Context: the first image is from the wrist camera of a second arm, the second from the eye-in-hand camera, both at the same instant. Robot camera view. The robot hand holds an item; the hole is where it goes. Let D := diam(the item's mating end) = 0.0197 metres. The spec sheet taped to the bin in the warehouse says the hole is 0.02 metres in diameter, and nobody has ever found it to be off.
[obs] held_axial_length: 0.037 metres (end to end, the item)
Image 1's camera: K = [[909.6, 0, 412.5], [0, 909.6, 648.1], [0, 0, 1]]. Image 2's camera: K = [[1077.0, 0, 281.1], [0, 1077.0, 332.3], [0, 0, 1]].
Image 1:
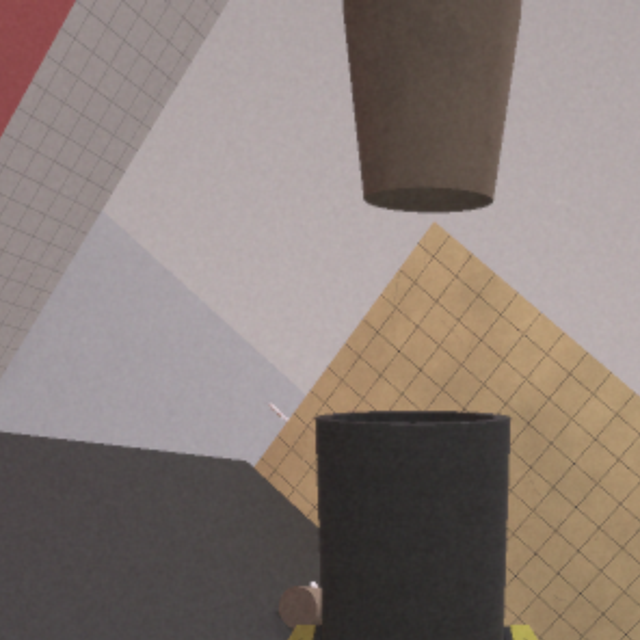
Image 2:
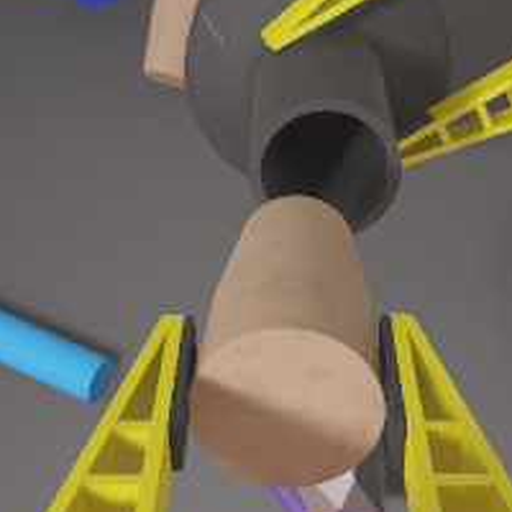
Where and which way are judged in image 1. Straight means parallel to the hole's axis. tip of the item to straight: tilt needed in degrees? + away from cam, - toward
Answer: +2°
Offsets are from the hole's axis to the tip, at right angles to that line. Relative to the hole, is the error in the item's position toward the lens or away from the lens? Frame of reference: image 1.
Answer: Away from the lens
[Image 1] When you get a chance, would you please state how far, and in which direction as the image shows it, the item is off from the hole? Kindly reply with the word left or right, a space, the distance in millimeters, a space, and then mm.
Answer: right 2 mm
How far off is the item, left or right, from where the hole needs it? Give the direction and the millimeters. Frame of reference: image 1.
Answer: 2 mm right
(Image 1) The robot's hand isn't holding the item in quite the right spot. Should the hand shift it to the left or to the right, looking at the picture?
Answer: It should shift it to the left.
